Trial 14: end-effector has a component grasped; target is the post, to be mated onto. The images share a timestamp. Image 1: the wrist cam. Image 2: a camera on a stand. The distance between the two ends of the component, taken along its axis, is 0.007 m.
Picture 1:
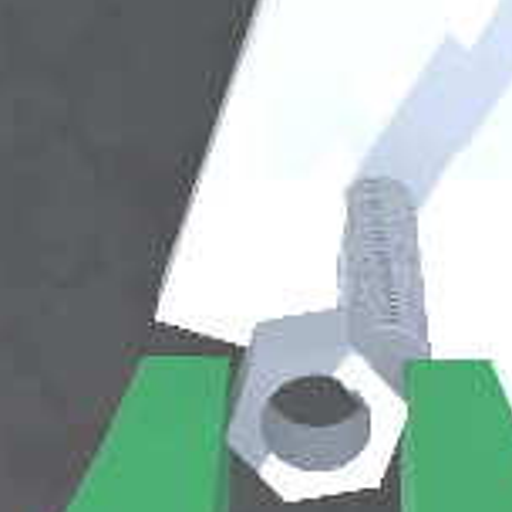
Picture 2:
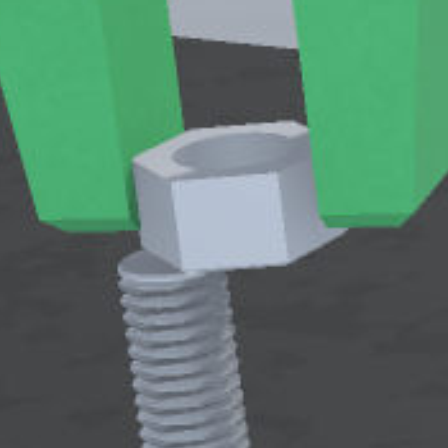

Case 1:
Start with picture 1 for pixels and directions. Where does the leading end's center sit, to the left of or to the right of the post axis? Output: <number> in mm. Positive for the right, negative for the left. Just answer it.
-5.6
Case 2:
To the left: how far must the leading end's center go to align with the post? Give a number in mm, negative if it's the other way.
-5.6
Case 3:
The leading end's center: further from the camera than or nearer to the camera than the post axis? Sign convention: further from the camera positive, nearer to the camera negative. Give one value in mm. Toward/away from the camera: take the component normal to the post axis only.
0.3
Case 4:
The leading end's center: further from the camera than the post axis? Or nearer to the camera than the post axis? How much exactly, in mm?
0.3 mm further
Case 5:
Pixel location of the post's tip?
[385, 369]
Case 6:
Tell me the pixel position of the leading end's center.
[317, 380]
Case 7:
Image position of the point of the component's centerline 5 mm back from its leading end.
[317, 412]
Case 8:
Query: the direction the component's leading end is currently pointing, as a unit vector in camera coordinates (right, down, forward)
[0.00, -0.36, 0.93]
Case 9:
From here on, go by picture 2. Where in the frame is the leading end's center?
[244, 241]
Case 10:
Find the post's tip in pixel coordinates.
[170, 258]
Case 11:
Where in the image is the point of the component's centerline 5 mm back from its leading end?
[236, 174]
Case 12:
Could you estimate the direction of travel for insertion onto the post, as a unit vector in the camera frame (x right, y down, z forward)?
[0.09, 0.93, 0.35]
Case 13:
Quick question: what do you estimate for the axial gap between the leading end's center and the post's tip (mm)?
1.0
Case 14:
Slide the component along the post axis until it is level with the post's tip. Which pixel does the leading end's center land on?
[246, 255]
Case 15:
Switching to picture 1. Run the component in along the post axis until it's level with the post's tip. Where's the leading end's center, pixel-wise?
[317, 373]
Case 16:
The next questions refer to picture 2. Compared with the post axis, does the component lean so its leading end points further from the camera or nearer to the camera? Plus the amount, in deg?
0 degrees
